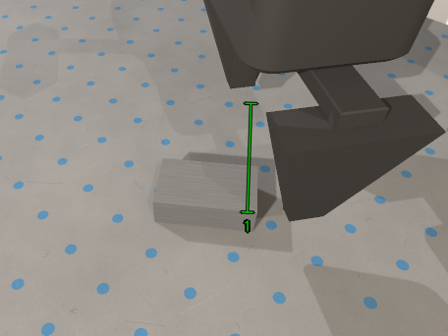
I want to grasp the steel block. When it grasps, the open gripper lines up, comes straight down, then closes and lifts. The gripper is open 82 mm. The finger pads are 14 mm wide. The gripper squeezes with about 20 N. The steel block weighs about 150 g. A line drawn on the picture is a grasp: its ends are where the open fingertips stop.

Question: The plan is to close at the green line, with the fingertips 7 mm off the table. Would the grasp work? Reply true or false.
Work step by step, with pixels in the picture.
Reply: Open fingertips: (247, 212) and (251, 103)
Way in: a finger hits the steel block at (234, 200).
Answer: false
